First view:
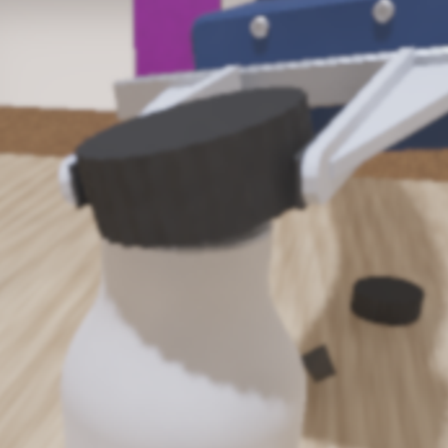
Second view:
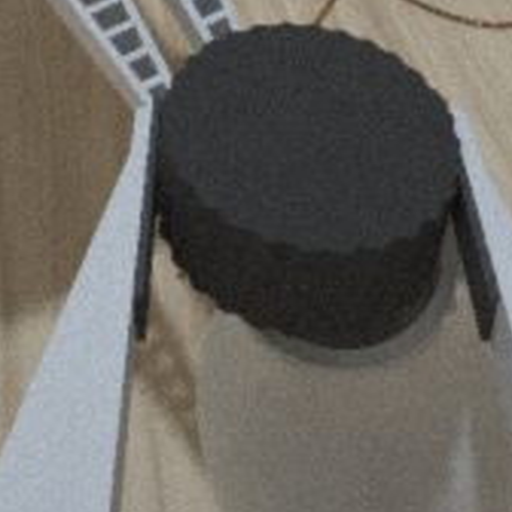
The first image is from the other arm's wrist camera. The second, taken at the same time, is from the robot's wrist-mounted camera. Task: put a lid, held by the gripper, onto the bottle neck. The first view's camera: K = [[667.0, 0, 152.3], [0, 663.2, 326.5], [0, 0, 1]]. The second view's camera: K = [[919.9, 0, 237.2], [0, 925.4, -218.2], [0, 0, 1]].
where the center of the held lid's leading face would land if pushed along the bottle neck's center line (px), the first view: x=204, y=229
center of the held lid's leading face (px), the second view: x=297, y=201
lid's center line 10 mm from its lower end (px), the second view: x=306, y=150
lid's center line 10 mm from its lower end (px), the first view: x=193, y=150

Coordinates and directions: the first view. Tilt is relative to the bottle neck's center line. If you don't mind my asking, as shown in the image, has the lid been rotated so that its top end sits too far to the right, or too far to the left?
Its top end sits 14° too far to the left.

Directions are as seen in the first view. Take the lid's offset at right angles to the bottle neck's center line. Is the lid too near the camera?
Yes

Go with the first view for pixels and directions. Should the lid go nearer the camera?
No
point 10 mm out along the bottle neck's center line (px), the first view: x=187, y=169

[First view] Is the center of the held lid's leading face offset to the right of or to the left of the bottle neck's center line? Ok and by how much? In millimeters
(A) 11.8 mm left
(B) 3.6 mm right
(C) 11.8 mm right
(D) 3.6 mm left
B

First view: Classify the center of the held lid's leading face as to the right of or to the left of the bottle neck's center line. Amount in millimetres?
3.6 mm right
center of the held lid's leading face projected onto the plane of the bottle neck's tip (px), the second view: x=301, y=223
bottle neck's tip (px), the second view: x=342, y=247
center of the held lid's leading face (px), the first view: x=205, y=202
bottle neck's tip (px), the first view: x=186, y=218

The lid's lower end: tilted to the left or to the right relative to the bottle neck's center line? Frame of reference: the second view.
left

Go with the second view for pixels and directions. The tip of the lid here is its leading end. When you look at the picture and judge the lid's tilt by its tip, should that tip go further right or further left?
The tip should go further right.

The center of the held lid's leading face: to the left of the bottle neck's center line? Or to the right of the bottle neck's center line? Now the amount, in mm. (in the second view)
5.5 mm left

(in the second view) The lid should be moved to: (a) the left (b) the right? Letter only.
b
